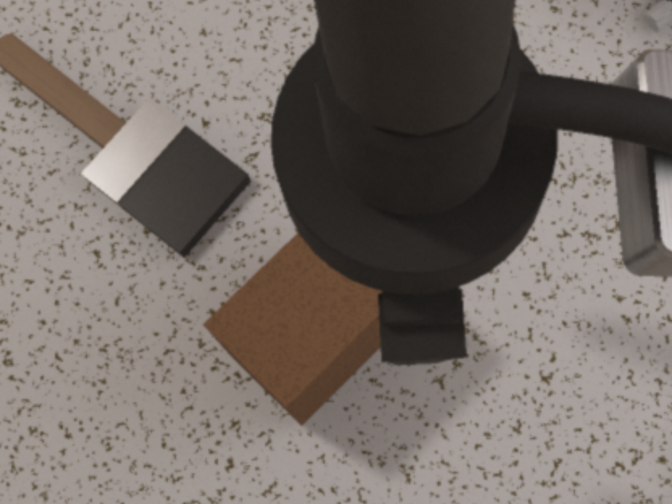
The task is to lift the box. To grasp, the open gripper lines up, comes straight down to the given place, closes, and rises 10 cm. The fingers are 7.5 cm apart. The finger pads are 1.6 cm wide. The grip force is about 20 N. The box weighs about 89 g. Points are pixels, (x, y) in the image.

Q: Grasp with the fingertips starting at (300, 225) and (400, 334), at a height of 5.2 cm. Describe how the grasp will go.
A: It's held firmly, and lifts cleanly.
